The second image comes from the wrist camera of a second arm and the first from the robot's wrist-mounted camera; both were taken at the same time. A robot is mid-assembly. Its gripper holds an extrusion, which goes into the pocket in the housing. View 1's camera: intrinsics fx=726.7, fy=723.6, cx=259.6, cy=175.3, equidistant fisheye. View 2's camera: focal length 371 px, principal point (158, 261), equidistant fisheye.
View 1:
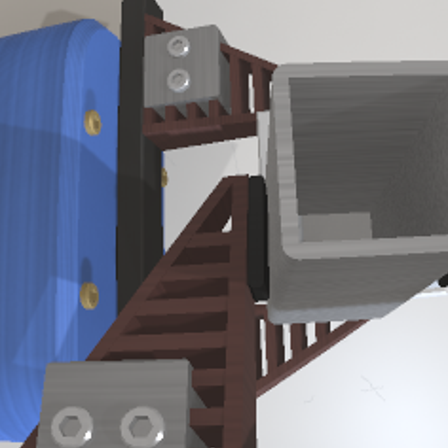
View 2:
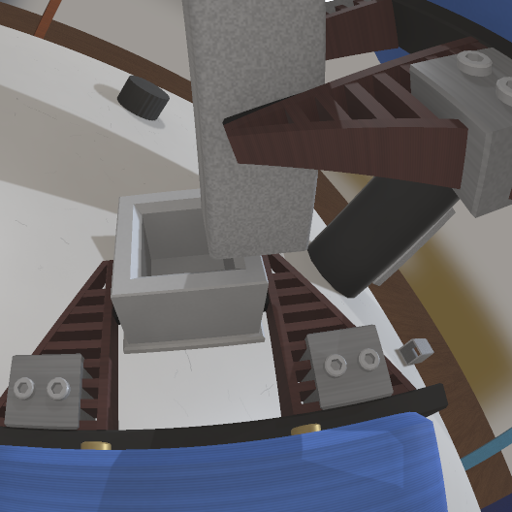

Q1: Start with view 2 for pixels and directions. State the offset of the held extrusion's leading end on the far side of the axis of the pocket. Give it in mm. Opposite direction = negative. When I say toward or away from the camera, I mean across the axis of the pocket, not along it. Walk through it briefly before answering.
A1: View 2: tip at (251, 225), pocket at (184, 232)
View 1: tip at (324, 262), pocket at (351, 187)
Let g be the gap along the axis, d the offset away from view 2's camera, and s the offset to the right in view 2
s ≈ 15.0 mm
In view 2 it looks 0.3 mm out along the axis: 0.71 g + 0.7 d - 0.09 s = 0.3
In view 1 it looks -5.1 mm across the axis (right is positive): 1.0 d - 0.09 s = -5.1
Solving: g = 6.0 mm, d = -3.8 mm
Answer: -3.8
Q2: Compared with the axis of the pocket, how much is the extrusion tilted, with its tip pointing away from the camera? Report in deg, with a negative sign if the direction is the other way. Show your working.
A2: If it were straight, the extrusion would be seen about 46° from end-on
It's seen about 55° from end-on
Its tail end leans 55 - 46 = 9° away from the camera, so its tip points towards the camera
Answer: -9
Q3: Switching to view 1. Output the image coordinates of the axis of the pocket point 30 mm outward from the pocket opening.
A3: (347, 127)
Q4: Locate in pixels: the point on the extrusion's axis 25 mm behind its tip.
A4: (343, 226)
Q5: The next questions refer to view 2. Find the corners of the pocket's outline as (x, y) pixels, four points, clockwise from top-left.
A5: (140, 208), (222, 200), (235, 262), (139, 271)
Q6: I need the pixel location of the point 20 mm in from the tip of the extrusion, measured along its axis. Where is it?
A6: (252, 137)
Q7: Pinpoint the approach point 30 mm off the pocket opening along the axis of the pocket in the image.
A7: (172, 117)
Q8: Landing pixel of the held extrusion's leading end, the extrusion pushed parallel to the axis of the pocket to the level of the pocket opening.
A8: (249, 244)
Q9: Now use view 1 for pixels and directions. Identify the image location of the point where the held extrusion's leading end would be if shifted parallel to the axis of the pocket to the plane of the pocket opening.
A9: (326, 268)
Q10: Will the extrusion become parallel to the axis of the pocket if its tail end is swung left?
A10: yes
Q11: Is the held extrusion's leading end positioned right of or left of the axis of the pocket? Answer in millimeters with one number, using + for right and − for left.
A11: -4.9
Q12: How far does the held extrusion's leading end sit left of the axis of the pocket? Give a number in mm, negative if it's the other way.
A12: 4.9
